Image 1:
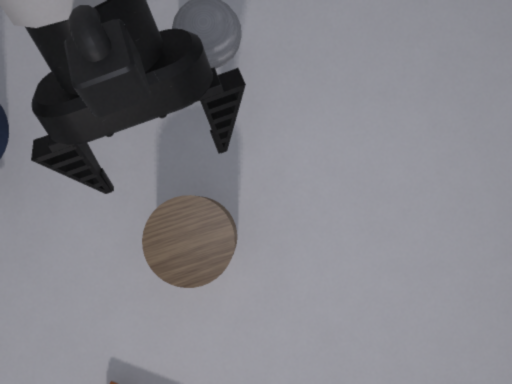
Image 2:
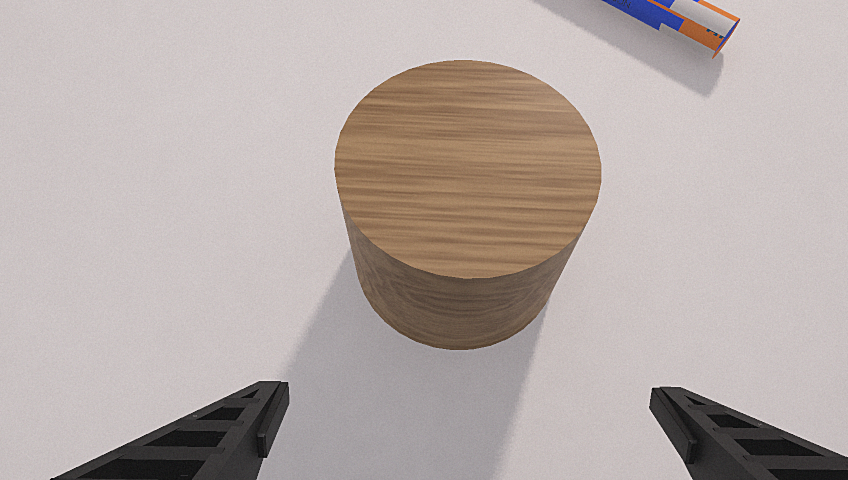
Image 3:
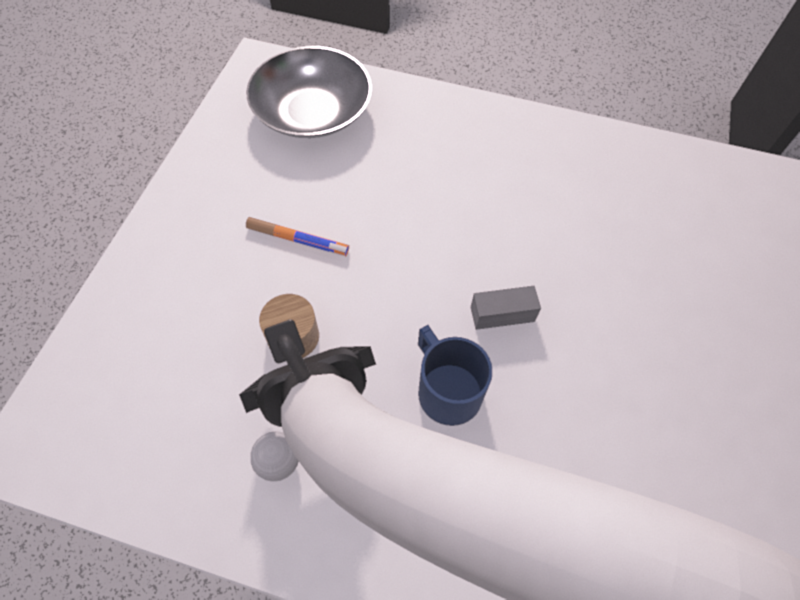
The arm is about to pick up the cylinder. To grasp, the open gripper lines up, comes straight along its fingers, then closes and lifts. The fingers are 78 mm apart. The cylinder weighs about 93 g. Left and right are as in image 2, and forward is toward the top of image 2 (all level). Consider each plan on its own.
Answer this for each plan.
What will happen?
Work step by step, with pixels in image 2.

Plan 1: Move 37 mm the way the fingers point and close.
Open fingertips: (320, 319) and (600, 323)
Their height above the table: 9 mm
Way in: clear.
The fingers overlap it by 10 mm from their tips.
They meet a corner or a slope.
That's too steep for friction to hold.
Answer: It slips out as the fingers close.

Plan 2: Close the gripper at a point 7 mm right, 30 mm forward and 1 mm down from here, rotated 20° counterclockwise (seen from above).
Open fingertips: (339, 319) and (635, 225)
Their height above the table: 34 mm
Way in: clear.
The fingers overlap it by 14 mm from their tips.
They meet a corner or a slope.
That's too steep for friction to hold.
Answer: It slips out as the fingers close.

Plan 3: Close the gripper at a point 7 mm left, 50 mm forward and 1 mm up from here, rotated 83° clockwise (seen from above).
Open fingertips: (418, 83) and (455, 342)
Their height above the table: 36 mm
Way in: clear.
The fingers overlap it by 23 mm from their tips.
Width at the pads: 60 mm
Once gripped, the pads press on it about 15° from head-on.
Weight: about 93 g
Center of mass: (461, 211)
The pads can hold that.
Answer: It's held firmly, and lifts cleanly.

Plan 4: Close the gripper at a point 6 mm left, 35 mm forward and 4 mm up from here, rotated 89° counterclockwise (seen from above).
Open fingertips: (437, 408) and (443, 115)
Their height above the table: 39 mm
Way in: a finger hits the cylinder at (501, 74).
Answer: A finger hits the cylinder on the way in.

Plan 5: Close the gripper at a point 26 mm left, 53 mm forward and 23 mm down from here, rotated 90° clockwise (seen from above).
Open fingertips: (361, 362) and (377, 129)
Their height above the table: 12 mm
Way in: clear.
The fingers overlap it by 10 mm from their tips.
They only catch its edge, so the first finger pushes it aside.
Answer: A finger catches its edge, and pushes it aside.

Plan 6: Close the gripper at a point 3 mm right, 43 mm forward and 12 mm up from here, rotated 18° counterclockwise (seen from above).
Open fingertips: (315, 240) and (631, 159)
Their height above the table: 47 mm
Way in: clear.
The fingers overlap it by 7 mm from their tips.
Width at the pads: 60 mm
Once gripped, the pads press on it about 15° from head-on.
Weight: about 93 g
Center of mass: (461, 211)
The pads can hold that.
Answer: It's held firmly, and lifts cleanly.
